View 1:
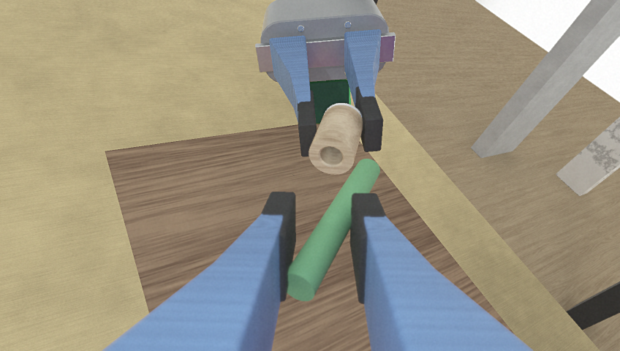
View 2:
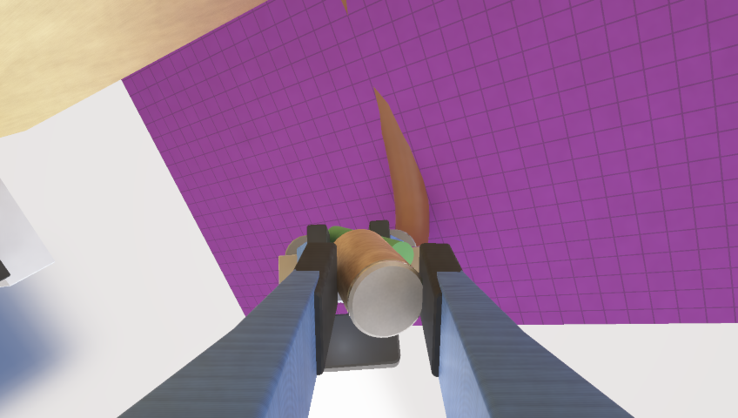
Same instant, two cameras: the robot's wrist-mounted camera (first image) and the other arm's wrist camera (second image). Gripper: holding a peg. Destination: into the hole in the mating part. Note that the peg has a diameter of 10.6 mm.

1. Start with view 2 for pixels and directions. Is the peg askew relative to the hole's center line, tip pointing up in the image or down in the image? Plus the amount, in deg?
up, 10 deg

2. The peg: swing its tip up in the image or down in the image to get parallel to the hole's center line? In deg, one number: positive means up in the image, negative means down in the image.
-10

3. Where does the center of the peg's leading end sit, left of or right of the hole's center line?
right

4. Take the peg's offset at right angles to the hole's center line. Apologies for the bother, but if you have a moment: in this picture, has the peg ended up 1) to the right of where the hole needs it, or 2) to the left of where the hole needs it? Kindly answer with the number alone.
1

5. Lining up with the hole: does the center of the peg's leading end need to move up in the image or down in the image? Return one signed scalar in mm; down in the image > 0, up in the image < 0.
-3.6

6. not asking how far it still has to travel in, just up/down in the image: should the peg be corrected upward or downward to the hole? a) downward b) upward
b

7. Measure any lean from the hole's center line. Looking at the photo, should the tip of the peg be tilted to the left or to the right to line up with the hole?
To the left.

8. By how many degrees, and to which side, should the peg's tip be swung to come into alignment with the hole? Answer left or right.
9 degrees, left
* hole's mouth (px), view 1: [331, 157]
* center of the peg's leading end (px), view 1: [368, 169]
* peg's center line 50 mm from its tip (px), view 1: [326, 239]
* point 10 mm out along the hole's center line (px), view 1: [326, 170]
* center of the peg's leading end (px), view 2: [401, 255]
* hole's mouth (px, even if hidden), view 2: [358, 260]
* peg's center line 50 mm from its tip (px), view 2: [351, 240]
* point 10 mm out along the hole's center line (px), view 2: [352, 251]
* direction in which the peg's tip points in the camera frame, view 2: [0.41, 0.05, -0.91]
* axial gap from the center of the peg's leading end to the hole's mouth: 10.2 mm
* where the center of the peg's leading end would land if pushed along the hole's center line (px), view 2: [411, 265]
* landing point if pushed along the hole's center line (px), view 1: [371, 155]

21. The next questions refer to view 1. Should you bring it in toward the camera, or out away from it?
Out away from it

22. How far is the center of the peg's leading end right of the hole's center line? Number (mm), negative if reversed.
+18.0

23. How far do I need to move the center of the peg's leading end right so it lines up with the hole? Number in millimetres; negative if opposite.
-18.0
